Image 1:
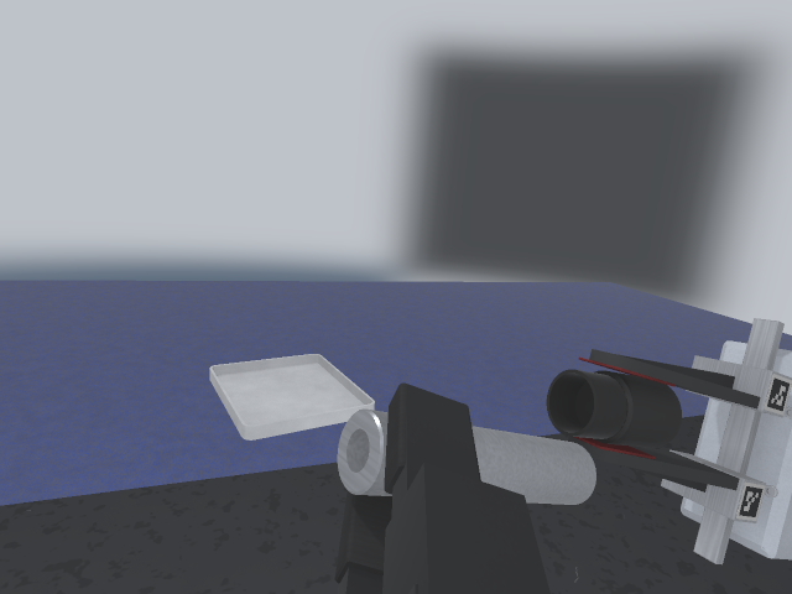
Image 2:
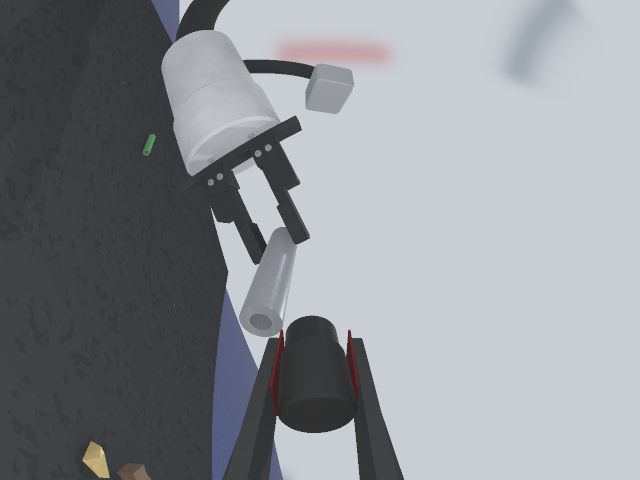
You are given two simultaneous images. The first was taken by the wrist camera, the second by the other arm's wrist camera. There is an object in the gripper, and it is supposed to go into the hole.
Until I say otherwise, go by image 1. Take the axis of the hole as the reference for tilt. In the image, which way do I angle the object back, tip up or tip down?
Tip up
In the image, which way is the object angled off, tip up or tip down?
Tip down
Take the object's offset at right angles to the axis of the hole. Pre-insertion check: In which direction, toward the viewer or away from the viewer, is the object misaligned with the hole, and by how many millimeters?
Toward the viewer, 1.2 mm
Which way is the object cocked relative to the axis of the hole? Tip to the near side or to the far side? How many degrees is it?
Far side, 8°
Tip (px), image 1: (569,472)
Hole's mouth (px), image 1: (570,402)
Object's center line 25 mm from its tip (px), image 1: (521,467)
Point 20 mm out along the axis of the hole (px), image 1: (527,396)
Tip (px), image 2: (260,322)
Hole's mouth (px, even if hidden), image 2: (311,335)
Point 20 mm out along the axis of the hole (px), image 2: (309,311)
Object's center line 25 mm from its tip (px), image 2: (269,289)
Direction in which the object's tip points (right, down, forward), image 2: [0.00, 0.44, -0.90]
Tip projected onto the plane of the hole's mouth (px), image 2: (260,324)
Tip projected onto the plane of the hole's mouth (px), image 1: (572,472)
